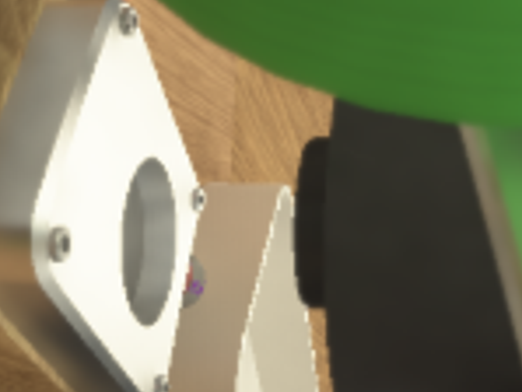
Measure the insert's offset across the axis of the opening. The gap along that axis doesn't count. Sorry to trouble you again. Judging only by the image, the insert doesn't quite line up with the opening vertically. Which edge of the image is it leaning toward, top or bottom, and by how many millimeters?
Top, 3.9 mm

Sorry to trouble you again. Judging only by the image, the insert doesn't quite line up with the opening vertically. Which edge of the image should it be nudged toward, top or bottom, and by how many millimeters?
Bottom, 3.9 mm

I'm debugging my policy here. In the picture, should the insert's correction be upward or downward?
Downward

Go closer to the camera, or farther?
Farther.

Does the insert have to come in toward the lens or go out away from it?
out
